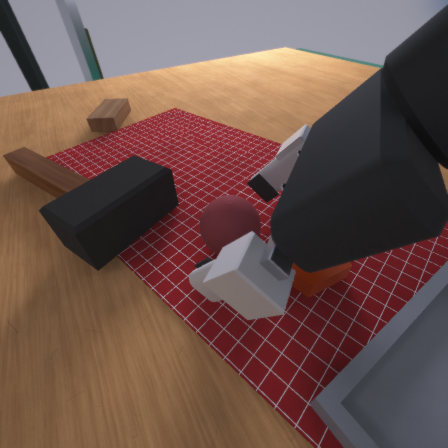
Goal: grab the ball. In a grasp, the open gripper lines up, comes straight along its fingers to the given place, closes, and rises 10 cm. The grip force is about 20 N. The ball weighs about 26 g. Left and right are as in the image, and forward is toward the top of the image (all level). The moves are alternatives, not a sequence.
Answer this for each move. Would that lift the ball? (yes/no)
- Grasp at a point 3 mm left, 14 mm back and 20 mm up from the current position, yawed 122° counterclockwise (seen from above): no
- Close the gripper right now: yes
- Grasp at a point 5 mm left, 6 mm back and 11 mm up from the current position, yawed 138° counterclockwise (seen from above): yes
